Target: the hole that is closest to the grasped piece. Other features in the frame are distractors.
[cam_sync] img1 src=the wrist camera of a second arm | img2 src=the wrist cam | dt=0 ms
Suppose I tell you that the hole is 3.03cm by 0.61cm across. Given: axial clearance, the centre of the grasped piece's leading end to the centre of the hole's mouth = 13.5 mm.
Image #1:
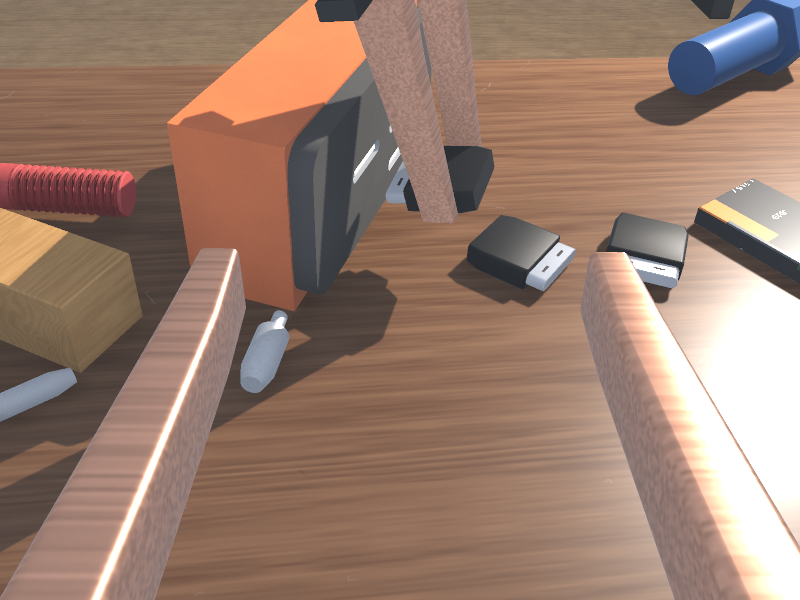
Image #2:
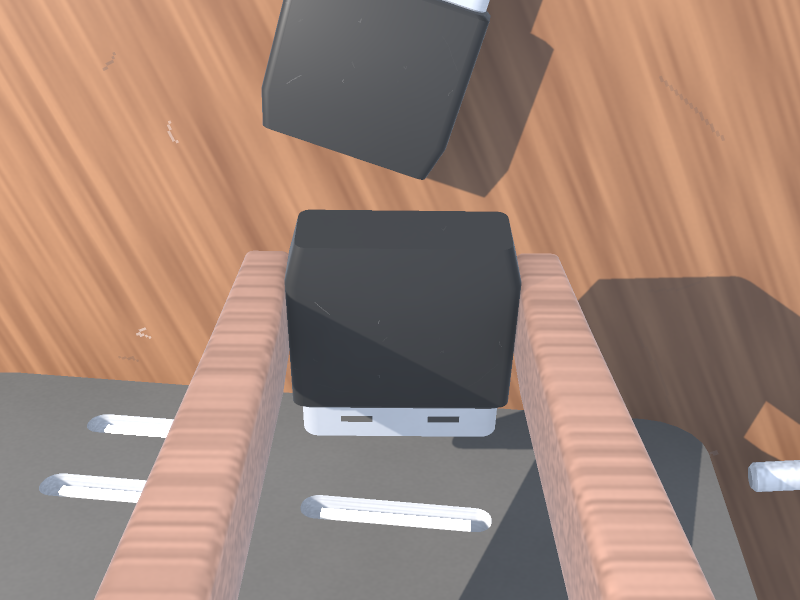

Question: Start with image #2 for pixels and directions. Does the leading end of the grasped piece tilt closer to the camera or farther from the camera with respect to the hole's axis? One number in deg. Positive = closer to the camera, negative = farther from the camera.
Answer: -13
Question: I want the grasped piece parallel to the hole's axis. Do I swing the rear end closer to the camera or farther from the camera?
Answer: Farther
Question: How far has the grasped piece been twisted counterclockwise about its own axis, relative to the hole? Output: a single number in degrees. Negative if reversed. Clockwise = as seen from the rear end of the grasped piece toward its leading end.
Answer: 7
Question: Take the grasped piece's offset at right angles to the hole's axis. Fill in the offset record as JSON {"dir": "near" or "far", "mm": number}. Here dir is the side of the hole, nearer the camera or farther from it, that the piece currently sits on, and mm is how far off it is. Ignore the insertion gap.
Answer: {"dir": "far", "mm": 4.7}
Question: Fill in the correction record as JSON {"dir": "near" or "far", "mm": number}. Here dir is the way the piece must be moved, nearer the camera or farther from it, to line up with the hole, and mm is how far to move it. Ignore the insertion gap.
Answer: {"dir": "near", "mm": 4.7}
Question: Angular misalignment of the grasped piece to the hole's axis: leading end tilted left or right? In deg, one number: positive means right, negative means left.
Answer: 0
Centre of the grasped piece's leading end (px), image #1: (398, 177)
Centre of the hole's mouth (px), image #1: (366, 160)
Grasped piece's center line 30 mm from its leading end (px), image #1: (468, 178)
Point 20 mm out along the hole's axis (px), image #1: (413, 170)
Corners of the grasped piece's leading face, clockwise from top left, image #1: (407, 150), (410, 161), (387, 205), (384, 194)
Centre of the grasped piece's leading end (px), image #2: (399, 424)
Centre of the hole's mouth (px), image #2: (395, 513)
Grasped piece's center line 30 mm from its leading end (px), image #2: (402, 267)
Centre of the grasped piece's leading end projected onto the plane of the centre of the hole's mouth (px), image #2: (397, 495)
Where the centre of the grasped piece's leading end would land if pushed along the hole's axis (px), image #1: (366, 170)
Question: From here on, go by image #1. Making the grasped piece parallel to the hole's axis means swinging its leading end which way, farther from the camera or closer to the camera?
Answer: Closer
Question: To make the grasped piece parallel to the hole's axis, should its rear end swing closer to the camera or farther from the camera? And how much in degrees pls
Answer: Farther, 8°
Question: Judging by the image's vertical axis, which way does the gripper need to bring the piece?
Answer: Up
